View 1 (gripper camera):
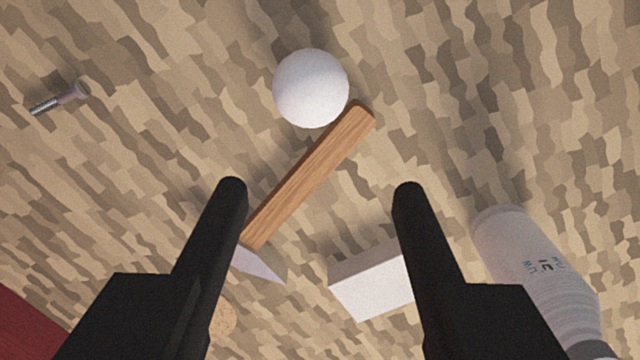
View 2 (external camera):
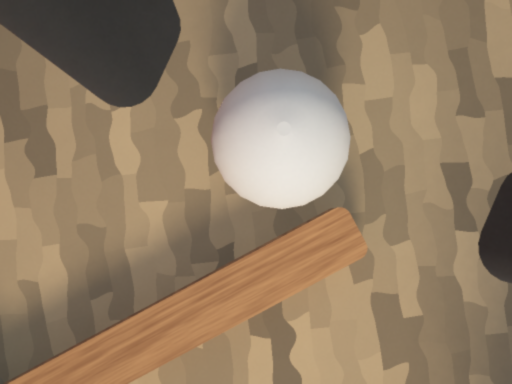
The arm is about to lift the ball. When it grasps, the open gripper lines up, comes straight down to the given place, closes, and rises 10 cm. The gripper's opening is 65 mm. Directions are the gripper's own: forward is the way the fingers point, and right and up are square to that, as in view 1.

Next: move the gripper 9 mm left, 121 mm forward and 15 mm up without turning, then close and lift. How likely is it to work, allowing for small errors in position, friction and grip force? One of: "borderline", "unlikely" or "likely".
borderline

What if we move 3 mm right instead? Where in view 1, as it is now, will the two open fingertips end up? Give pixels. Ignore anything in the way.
(255, 196) and (398, 200)

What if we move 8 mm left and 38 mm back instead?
(208, 250) and (387, 255)

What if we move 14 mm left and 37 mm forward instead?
(237, 159) and (356, 162)

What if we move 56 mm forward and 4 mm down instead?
(267, 151) and (376, 154)

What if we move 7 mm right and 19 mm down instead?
(266, 229) and (400, 233)

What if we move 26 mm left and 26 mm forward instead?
(208, 168) and (333, 171)

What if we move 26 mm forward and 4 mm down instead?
(259, 176) and (383, 179)

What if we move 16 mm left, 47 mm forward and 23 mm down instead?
(240, 187) and (348, 190)
